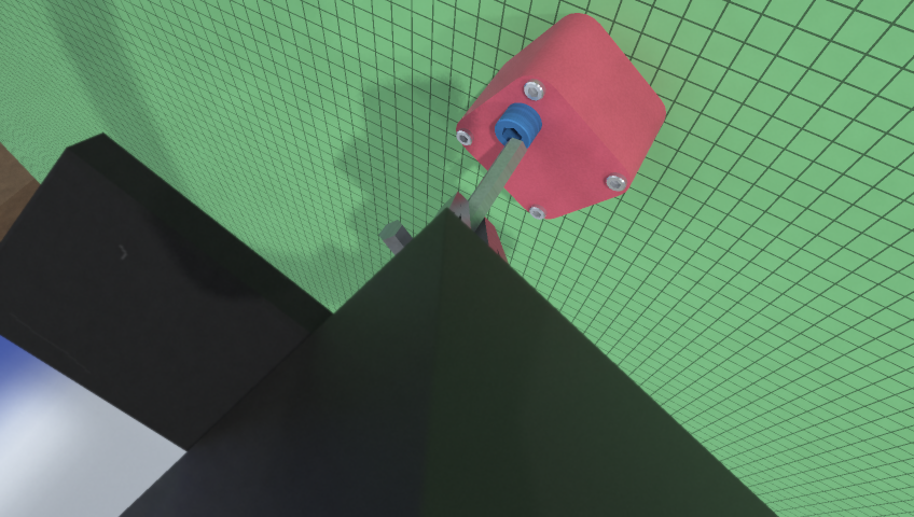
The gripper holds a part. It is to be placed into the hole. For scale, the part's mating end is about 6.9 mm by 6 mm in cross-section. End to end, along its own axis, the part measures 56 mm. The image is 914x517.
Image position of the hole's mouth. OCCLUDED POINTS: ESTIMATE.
(511, 136)

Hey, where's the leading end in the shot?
(517, 145)

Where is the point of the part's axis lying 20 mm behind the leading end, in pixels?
(487, 191)

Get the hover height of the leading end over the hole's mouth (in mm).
2.5

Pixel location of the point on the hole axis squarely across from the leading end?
(508, 141)

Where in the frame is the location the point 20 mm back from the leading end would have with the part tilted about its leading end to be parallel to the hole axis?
(486, 191)

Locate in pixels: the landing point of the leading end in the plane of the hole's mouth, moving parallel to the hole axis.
(521, 140)

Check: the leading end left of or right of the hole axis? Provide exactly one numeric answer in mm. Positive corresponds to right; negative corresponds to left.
3.0

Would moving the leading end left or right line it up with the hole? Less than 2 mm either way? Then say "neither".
Left

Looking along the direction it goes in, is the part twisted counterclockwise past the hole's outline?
No.

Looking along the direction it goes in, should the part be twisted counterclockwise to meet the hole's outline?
Yes.

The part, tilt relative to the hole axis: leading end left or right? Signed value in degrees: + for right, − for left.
-1

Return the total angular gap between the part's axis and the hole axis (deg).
1
